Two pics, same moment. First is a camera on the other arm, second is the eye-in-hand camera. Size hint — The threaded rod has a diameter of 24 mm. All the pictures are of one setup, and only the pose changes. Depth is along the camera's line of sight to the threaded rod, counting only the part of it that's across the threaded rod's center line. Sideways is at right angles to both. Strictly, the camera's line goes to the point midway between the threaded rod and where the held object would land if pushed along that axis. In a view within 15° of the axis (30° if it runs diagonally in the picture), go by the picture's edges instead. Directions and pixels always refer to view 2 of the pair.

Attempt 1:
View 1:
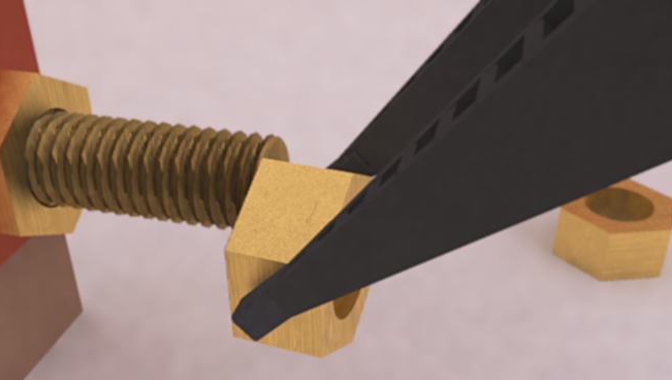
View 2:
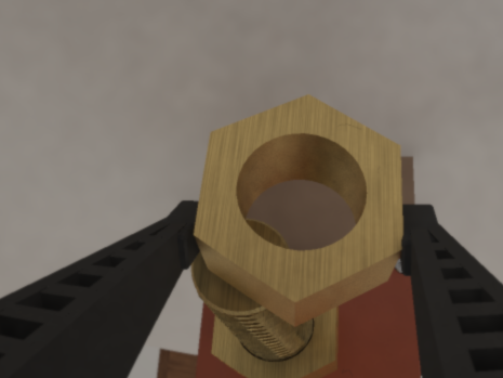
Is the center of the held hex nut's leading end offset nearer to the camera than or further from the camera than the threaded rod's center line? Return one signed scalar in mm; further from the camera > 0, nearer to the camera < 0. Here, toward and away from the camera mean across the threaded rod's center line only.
2
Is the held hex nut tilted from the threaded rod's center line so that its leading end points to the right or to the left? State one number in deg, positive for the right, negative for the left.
-5
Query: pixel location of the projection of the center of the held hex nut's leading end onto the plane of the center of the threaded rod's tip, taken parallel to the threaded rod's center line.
(301, 232)

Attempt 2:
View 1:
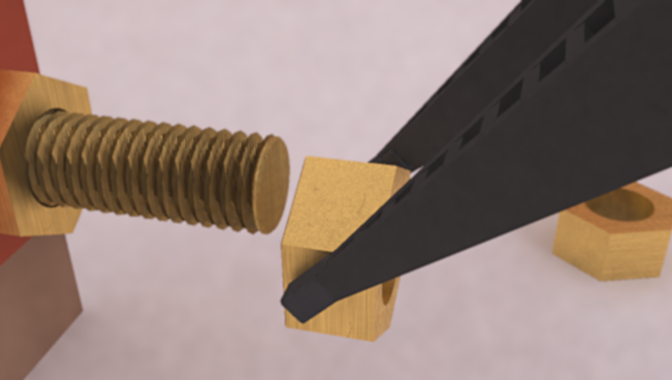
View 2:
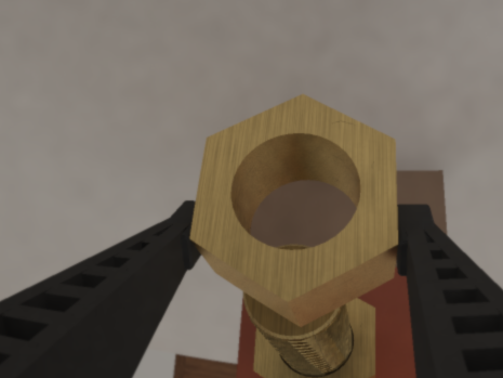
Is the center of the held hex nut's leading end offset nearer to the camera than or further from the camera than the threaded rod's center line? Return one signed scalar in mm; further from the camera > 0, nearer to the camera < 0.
10
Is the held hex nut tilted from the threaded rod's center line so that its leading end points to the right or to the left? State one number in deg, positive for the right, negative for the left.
0
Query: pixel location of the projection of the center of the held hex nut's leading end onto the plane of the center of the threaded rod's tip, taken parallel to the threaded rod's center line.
(309, 243)

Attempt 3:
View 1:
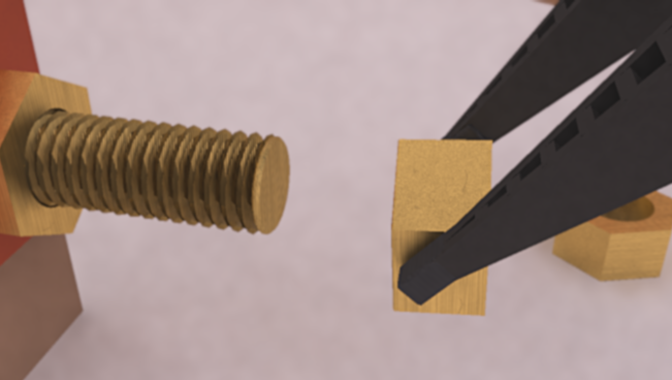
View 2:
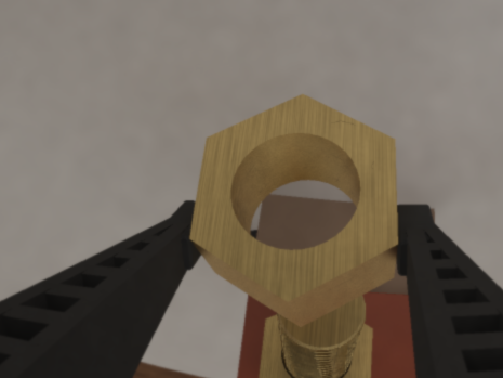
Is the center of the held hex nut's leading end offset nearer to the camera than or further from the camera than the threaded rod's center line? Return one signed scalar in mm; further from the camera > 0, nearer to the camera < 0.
9
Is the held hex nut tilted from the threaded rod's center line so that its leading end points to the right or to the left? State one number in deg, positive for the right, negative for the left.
6
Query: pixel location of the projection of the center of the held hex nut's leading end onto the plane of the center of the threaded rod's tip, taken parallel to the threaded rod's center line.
(305, 274)

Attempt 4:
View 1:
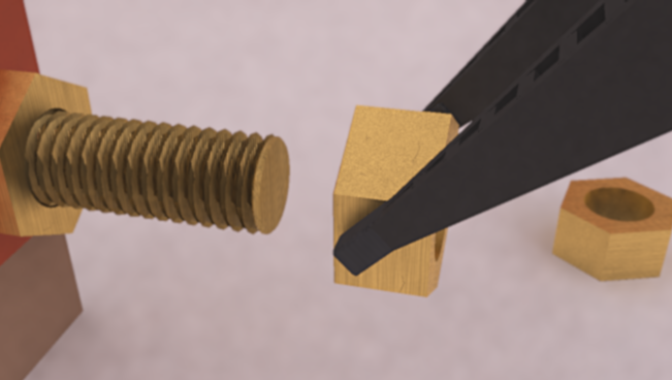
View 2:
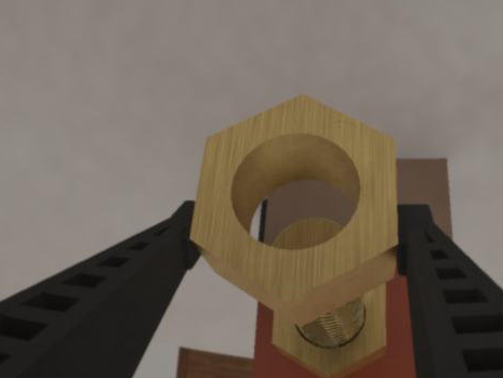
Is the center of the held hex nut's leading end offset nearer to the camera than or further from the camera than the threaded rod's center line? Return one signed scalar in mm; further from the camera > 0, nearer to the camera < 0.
0
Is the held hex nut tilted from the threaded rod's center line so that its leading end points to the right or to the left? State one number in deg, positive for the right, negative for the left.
0
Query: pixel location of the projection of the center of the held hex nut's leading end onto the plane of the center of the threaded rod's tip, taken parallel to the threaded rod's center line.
(313, 258)
